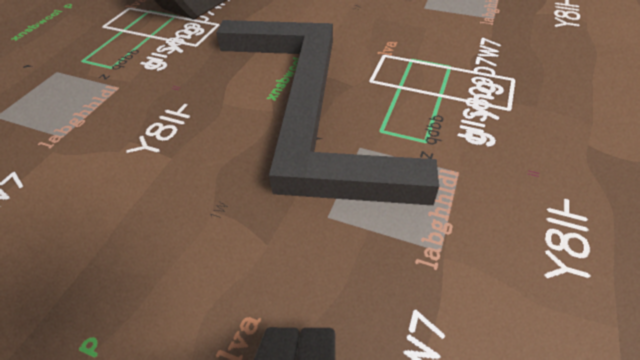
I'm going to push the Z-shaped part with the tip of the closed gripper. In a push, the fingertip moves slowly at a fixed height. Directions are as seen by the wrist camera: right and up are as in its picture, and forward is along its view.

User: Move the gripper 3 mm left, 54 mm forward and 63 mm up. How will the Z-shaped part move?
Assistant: It slides along with almost no turn.

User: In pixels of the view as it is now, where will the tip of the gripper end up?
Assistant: (298, 156)
